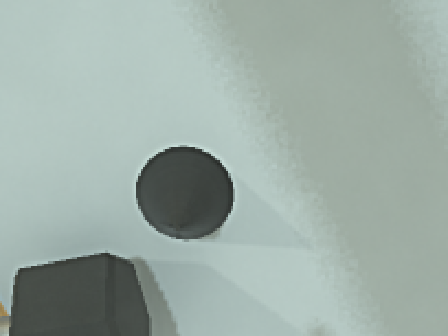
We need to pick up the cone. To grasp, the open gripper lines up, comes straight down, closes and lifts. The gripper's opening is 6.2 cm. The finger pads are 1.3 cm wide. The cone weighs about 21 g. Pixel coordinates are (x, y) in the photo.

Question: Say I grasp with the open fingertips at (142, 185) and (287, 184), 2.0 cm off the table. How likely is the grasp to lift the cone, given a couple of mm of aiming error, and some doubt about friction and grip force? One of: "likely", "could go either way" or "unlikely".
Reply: could go either way
